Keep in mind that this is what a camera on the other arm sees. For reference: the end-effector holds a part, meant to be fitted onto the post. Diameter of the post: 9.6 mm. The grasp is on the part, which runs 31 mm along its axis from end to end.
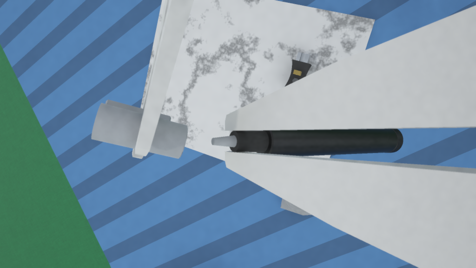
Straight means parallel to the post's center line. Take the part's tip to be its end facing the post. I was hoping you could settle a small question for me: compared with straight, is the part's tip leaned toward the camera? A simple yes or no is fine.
Yes

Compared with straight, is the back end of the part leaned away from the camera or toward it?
Away from the camera

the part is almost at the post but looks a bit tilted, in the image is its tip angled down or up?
its tip is angled down.

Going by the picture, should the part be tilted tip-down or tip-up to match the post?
tip-up

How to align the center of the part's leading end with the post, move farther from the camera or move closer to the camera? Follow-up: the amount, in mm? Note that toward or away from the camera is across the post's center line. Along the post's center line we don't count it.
2.5 mm closer

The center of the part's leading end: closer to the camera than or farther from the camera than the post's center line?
farther
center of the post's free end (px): [212, 141]
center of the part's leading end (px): [182, 142]
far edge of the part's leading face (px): [179, 142]
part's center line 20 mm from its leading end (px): [129, 128]
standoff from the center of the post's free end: 11.6 mm
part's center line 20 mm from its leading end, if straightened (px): [128, 142]
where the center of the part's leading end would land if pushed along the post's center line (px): [210, 141]
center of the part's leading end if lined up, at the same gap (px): [185, 141]
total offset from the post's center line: 2.5 mm
